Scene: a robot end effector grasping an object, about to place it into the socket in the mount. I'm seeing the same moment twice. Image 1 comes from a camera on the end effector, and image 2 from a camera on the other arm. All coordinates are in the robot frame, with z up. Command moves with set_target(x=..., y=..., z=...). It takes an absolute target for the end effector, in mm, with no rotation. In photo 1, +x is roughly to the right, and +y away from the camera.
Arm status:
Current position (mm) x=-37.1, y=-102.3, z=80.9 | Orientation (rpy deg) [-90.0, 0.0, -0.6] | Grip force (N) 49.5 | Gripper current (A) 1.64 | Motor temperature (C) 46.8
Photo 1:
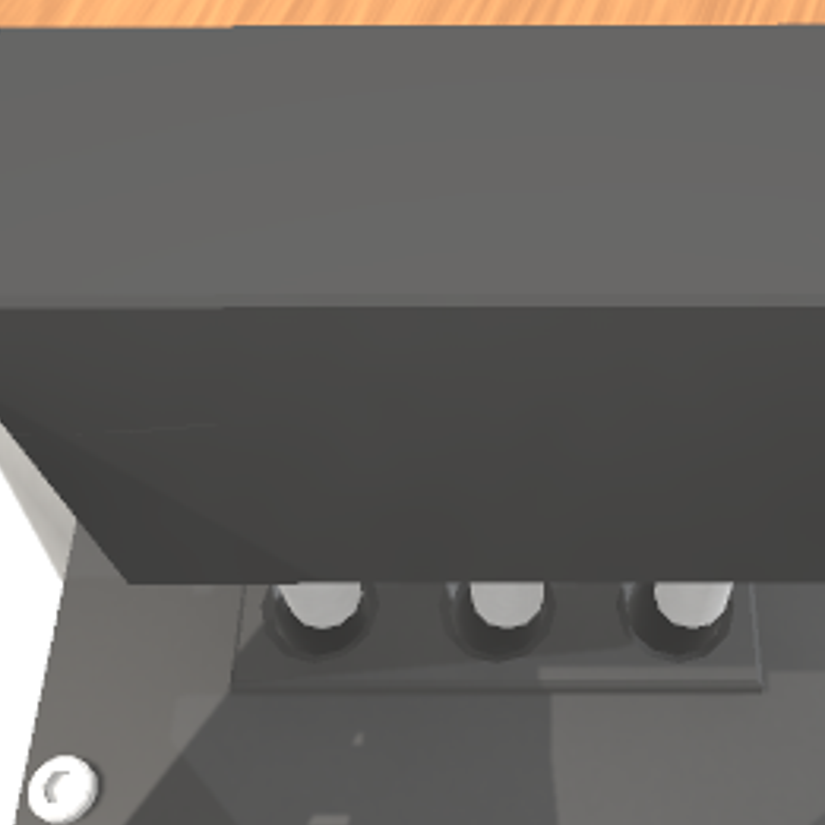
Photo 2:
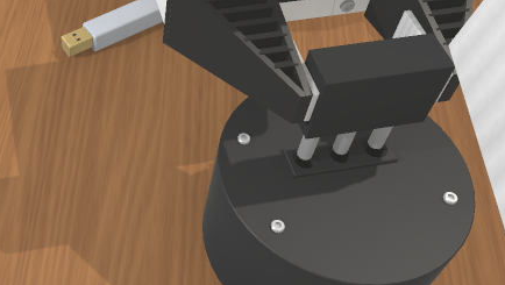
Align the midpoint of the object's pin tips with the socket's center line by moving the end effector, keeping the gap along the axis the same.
set_target(x=-37.9, y=-102.1, z=80.9)
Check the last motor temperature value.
46.8 C
